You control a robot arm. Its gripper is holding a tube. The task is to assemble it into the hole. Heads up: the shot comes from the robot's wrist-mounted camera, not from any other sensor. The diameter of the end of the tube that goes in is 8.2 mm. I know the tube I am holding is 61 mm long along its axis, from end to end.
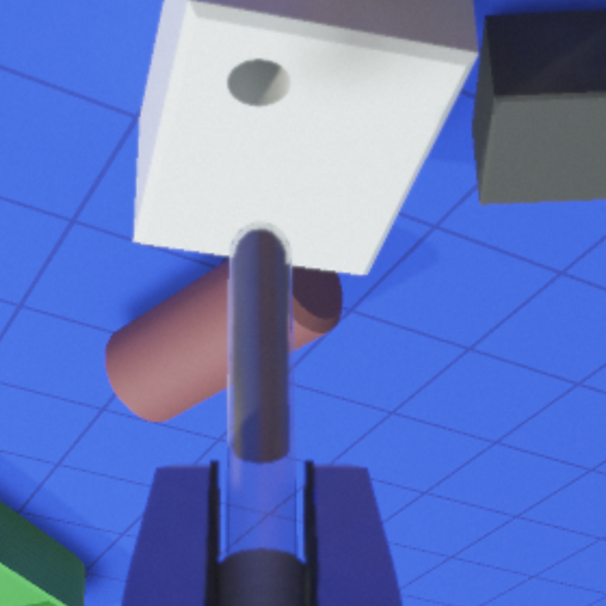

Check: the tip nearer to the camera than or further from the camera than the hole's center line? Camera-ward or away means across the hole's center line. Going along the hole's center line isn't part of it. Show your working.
Tip at (260, 230), hole at (258, 83)
Gap along the axis ≈ 22.8 mm
Pushed straight in, it lands at (259, 101)
Its miss has a component of 17.9 px further from the camera
Scale that way ≈ 5.31 px/mm
Offset = 17.9 / 5.31 = 3.4 mm
=> further

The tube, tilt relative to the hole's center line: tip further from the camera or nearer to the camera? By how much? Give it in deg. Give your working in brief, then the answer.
If it were straight, the tube would be seen about 51° from end-on
It's seen about 49° from end-on
Its back end leans 51 - 49 = 2° nearer to the camera, so its tip points further from the camera
=> 2° further

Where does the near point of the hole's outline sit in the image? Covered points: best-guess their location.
(258, 58)

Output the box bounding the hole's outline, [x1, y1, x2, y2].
[226, 58, 290, 106]

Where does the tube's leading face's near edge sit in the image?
(260, 220)

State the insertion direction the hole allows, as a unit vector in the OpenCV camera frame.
[0.00, -0.89, 0.46]

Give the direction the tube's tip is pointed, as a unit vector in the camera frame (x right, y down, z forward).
[0.00, -0.87, 0.49]

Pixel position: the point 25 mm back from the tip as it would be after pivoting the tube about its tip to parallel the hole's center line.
(260, 390)
